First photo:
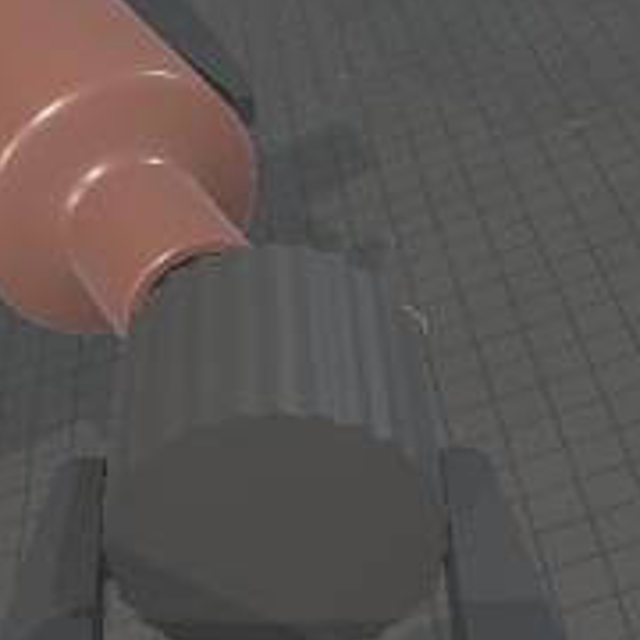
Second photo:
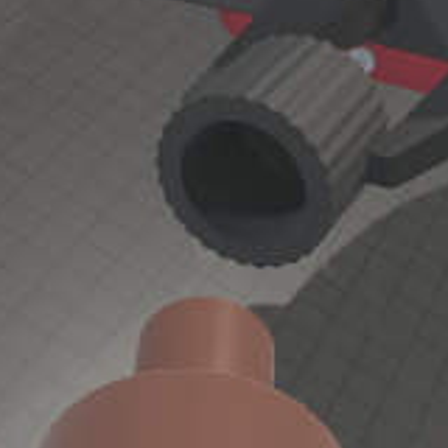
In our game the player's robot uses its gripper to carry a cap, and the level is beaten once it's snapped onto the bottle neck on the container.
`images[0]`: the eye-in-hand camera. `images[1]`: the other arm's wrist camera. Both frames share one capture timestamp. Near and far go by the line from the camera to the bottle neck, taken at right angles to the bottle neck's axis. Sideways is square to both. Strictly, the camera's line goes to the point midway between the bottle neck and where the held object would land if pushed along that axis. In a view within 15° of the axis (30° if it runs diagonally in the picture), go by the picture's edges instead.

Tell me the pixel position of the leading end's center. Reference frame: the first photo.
[268, 371]
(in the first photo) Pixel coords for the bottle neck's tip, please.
[200, 310]
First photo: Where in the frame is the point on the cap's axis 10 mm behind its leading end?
[272, 469]
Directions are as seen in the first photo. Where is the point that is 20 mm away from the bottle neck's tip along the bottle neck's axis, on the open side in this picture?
[312, 454]
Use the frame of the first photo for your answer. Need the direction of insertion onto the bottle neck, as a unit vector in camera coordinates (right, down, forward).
[-0.41, -0.47, 0.78]
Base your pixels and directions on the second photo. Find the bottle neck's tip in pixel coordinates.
[206, 349]
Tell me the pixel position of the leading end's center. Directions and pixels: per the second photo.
[241, 183]
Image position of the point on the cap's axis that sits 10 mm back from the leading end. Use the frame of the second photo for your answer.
[280, 142]
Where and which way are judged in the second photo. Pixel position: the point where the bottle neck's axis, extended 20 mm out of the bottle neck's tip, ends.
[217, 230]
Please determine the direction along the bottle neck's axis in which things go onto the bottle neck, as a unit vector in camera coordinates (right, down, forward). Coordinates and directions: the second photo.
[-0.10, 0.63, -0.77]
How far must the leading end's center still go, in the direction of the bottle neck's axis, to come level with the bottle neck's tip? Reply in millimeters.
18.5 mm
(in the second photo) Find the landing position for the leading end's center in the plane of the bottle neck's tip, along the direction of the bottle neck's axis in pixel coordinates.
[235, 291]
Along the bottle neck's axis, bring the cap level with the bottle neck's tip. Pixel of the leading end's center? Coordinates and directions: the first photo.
[166, 242]
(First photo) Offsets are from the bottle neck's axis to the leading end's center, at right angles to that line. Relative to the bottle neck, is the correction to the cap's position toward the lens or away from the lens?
Away from the lens
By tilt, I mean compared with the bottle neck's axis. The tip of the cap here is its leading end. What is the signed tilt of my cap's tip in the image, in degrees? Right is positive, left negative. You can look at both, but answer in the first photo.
21°
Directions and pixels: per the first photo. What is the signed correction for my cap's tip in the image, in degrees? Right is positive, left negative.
-21°
